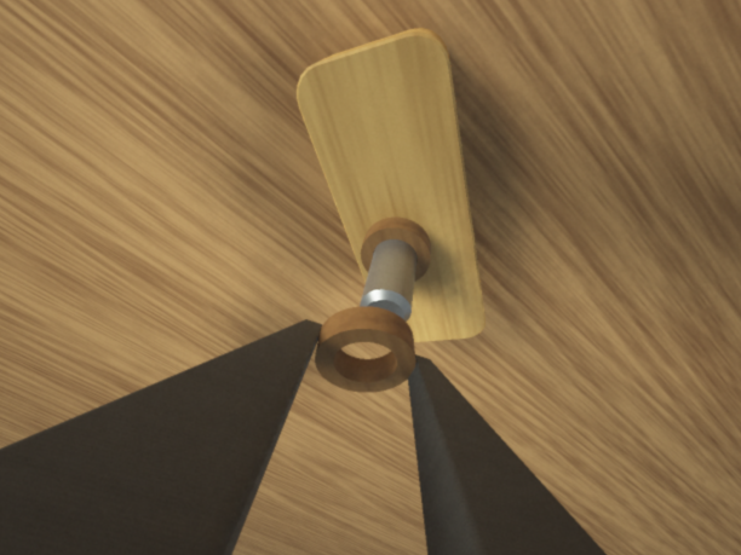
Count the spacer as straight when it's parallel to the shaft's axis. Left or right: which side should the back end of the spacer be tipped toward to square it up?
Left

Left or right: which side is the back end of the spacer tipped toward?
Right

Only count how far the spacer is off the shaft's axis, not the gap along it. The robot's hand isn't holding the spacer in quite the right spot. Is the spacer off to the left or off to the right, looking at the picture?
It's off to the left.

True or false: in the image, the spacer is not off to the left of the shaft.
False

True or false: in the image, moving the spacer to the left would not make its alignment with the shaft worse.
False
